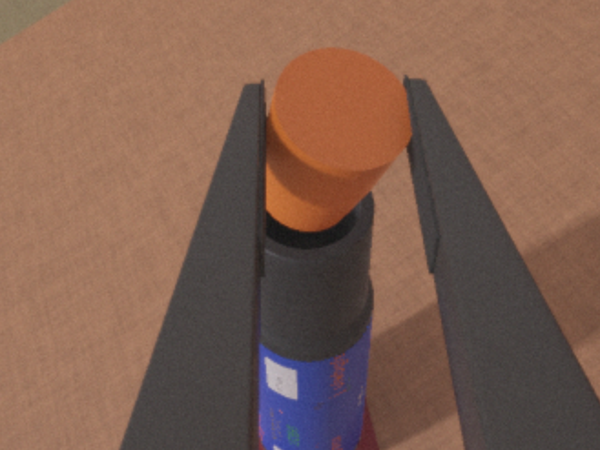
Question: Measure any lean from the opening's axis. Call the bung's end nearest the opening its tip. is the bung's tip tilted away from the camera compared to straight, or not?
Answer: yes
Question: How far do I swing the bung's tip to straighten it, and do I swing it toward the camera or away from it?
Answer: 12°, toward the camera
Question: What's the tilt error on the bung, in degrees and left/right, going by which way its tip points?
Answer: 13° left
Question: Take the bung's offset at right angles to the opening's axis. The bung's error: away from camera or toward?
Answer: Toward the camera.
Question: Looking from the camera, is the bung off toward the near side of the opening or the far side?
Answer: Near side
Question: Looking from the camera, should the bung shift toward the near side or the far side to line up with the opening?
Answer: Far side
